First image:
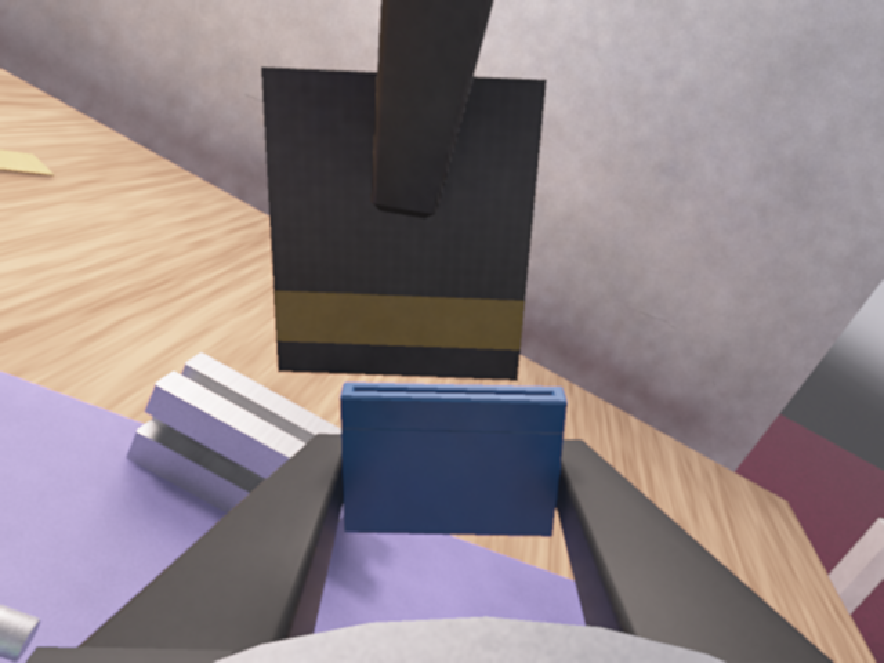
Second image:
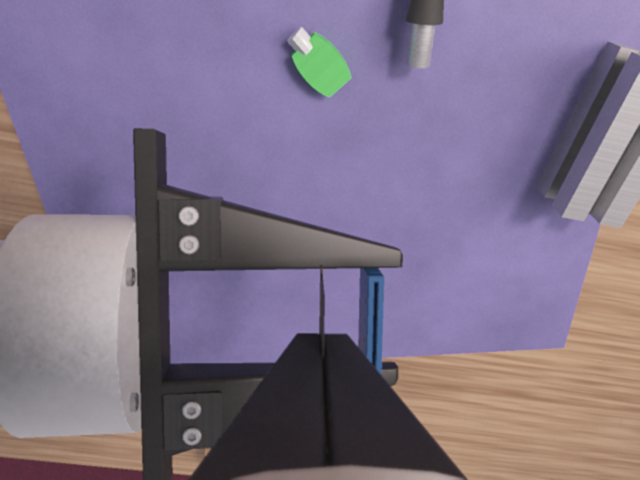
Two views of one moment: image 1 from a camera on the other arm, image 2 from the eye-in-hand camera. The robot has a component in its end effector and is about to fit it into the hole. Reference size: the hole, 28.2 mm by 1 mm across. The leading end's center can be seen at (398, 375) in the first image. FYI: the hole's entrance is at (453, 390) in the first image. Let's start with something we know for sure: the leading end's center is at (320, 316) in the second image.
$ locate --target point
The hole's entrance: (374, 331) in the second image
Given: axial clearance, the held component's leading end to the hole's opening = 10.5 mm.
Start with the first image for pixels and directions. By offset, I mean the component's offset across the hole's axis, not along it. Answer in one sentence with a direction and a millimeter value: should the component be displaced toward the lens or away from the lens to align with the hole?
It should be displaced 15.7 mm away from the lens.
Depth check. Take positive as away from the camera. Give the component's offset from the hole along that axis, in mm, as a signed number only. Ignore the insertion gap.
-15.7
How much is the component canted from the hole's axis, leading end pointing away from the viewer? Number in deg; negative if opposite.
0
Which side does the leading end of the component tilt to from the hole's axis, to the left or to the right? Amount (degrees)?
1 deg left
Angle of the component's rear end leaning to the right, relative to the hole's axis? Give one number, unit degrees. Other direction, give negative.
1
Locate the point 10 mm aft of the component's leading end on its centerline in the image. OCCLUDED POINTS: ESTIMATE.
(399, 295)
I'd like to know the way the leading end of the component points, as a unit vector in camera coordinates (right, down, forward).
[-0.04, 0.91, 0.41]
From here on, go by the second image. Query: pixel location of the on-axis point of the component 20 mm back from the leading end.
(321, 342)
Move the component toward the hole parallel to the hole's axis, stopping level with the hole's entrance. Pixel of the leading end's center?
(319, 306)
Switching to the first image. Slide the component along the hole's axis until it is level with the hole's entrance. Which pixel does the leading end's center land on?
(397, 452)
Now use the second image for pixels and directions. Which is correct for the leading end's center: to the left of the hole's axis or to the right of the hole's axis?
left
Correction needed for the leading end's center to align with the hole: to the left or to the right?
right
